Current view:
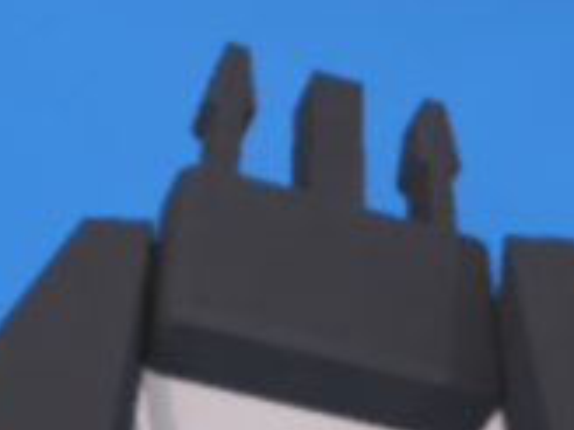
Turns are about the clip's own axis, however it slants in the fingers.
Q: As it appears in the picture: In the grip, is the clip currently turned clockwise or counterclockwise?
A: clockwise

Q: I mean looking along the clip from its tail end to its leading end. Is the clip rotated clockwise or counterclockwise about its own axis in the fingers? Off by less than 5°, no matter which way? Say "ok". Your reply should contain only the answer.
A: clockwise

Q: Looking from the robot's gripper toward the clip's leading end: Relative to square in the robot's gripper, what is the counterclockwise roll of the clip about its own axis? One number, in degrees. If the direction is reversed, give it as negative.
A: -17
